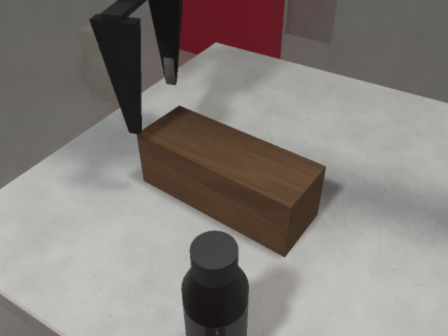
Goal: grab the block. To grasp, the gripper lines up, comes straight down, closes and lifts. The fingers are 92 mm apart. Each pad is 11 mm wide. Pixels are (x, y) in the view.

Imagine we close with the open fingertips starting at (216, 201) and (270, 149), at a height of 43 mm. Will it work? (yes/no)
yes
